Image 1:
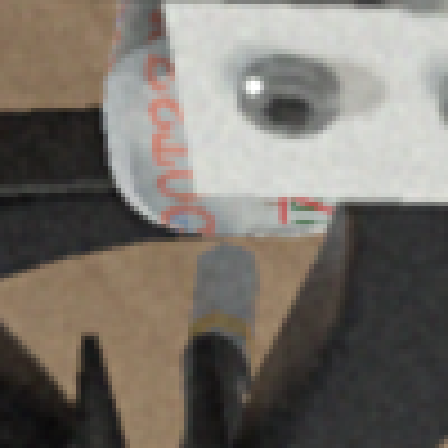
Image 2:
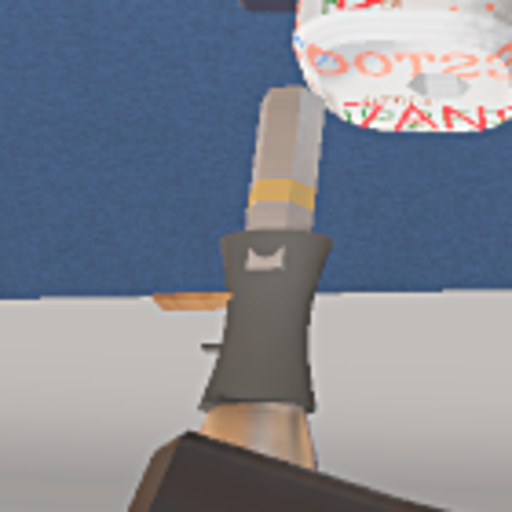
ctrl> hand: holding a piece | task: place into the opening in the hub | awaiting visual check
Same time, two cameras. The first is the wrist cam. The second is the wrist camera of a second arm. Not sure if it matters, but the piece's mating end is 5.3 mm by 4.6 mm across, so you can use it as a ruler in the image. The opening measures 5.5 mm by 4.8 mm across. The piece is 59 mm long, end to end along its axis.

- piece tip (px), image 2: (293, 98)

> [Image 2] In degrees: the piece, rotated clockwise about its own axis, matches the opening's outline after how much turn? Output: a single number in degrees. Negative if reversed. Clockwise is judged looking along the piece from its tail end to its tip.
+6.9

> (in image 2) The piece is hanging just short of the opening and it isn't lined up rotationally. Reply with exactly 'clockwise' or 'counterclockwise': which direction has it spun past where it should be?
counterclockwise
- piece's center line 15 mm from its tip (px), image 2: (272, 275)

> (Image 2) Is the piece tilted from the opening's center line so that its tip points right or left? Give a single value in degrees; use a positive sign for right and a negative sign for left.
0.0
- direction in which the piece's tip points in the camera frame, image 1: [-0.01, -0.79, 0.61]
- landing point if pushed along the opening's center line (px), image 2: (296, 80)
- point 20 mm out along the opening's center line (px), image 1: (207, 319)
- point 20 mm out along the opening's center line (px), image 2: (420, 323)
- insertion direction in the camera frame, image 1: [-0.01, -0.79, 0.61]
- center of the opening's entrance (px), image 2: (439, 85)
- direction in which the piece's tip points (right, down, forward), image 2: [0.01, -0.88, 0.48]
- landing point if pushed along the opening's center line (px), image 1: (231, 251)
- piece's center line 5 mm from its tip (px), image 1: (224, 308)
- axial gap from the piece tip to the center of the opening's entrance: 1.6 mm
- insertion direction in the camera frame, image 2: [0.01, -0.88, 0.48]
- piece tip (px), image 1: (229, 265)
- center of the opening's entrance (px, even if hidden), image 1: (229, 137)

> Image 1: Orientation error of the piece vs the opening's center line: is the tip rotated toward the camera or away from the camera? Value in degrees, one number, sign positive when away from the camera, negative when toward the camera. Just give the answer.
0.0

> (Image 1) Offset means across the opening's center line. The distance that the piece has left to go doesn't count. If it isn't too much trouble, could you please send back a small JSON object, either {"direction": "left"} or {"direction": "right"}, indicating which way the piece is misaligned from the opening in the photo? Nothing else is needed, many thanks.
{"direction": "right"}

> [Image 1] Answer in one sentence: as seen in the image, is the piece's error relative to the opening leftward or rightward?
Its error is rightward.
